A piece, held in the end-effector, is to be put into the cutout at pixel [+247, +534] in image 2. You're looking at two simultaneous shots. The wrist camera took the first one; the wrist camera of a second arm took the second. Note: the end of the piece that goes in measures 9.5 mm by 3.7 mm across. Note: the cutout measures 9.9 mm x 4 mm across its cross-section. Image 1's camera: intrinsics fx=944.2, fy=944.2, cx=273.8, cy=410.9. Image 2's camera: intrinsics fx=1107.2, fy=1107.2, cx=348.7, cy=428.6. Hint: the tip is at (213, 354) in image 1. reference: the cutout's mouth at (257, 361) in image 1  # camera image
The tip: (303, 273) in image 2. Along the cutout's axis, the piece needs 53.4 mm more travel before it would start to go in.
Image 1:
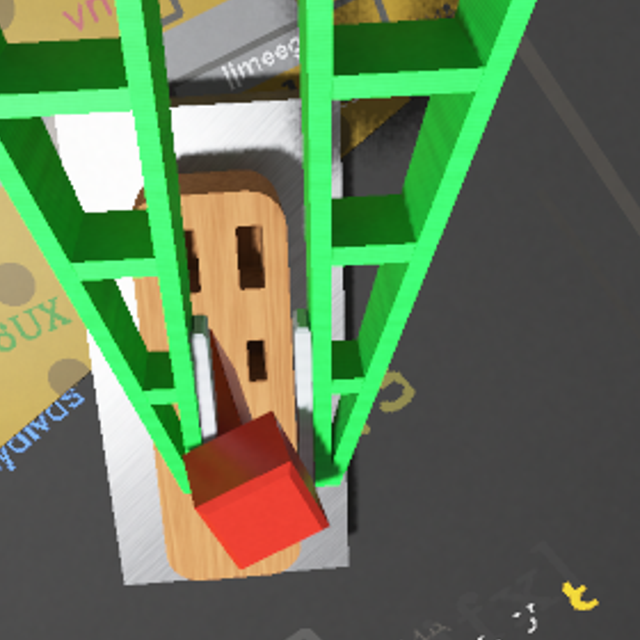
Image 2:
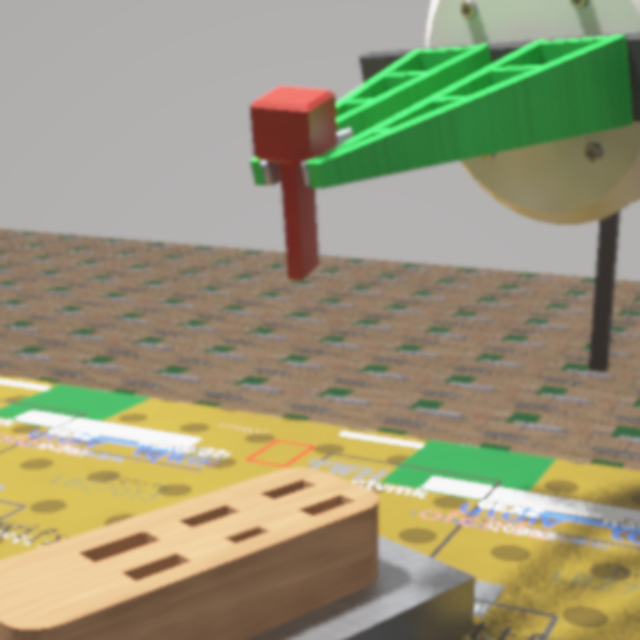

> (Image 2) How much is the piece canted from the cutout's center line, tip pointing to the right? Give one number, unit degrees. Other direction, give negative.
3.0
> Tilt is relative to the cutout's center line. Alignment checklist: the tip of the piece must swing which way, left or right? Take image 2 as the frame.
left
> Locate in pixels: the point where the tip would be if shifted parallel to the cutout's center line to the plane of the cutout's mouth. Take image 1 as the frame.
(209, 255)
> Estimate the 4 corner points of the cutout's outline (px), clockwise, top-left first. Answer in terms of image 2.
(224, 537), (259, 525), (270, 530), (235, 543)
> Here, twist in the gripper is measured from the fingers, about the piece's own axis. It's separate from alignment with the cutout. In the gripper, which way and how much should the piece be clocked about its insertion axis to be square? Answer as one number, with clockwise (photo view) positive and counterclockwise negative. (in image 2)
21.4°
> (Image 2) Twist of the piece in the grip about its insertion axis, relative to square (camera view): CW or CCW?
CCW
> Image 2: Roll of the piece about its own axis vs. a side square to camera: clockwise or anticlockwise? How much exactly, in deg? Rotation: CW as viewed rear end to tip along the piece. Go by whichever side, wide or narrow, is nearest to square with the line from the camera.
26.7° clockwise
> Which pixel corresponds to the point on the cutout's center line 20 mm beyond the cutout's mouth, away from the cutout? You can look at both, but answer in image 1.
(262, 400)
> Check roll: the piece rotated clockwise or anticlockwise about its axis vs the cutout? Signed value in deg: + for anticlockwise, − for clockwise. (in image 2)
22.8
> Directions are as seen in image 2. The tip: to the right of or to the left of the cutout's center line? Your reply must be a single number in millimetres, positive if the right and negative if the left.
13.7
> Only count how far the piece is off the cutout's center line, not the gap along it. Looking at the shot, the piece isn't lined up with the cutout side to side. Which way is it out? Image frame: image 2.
Right
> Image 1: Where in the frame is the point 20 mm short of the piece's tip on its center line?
(236, 429)
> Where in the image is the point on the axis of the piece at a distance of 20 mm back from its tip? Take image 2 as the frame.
(298, 187)
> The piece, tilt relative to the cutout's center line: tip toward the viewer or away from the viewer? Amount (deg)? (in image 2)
13.0° away
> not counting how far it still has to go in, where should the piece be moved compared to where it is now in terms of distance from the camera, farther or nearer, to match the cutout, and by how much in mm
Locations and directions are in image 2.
nearer, 22.6 mm
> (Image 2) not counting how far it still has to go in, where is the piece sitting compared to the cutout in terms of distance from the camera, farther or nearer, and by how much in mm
farther, 22.6 mm
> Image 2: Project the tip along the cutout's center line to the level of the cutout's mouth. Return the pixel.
(306, 493)
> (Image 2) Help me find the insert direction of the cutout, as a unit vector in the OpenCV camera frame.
[0.00, 0.95, 0.32]
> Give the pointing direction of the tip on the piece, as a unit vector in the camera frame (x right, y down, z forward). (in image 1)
[-0.22, -0.59, 0.78]
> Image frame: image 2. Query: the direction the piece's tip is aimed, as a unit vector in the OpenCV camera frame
[0.04, 0.85, 0.53]
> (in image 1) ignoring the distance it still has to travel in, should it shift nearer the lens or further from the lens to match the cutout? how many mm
further from the lens, 25.2 mm
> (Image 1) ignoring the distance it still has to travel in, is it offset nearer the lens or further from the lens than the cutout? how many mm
nearer the lens, 25.2 mm
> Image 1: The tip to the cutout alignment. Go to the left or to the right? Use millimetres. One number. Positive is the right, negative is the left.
8.0
